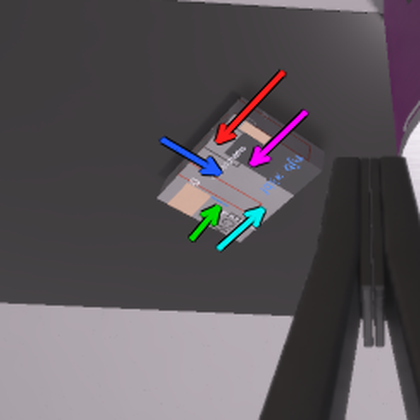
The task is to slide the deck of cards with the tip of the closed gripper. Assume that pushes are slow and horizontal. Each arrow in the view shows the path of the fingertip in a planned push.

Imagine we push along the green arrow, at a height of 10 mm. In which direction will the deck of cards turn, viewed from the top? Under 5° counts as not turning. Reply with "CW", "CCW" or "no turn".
no turn
